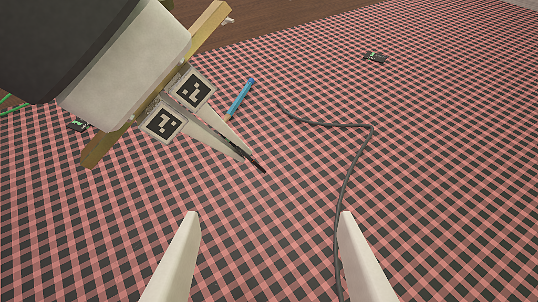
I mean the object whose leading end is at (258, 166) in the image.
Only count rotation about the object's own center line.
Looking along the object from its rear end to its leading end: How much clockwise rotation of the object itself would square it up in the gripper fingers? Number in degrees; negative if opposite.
+5
